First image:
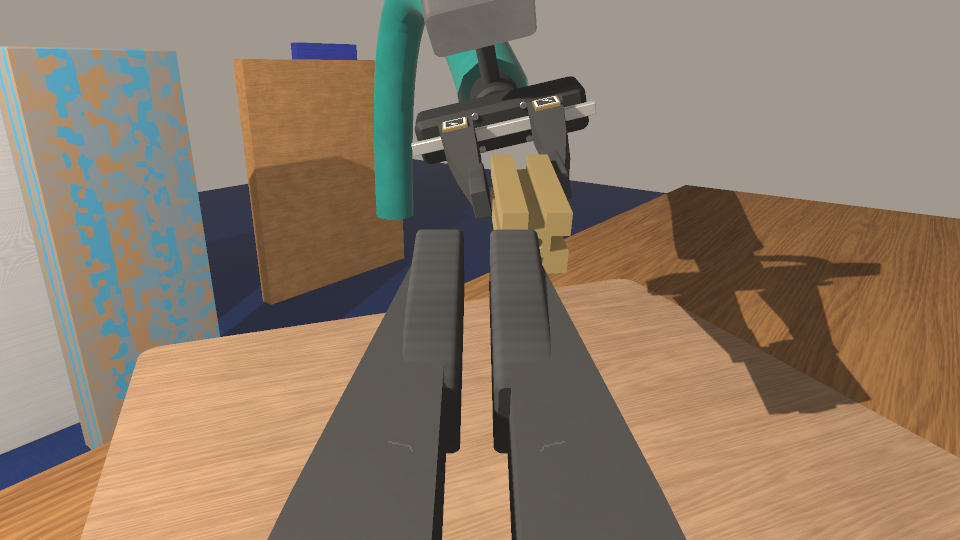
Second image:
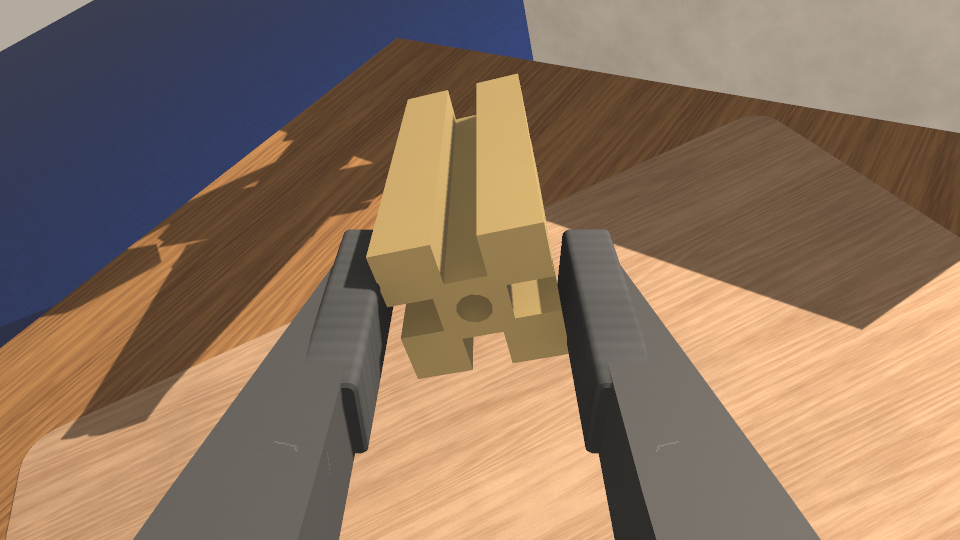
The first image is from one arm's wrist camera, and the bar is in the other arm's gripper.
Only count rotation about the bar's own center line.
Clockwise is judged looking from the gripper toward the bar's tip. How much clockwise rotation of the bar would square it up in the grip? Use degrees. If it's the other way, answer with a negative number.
+13
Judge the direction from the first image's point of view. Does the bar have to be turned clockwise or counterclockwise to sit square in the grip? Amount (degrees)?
Counterclockwise, 13°
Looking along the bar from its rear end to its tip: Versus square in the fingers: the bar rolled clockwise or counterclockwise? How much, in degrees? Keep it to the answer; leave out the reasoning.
Counterclockwise, 13°
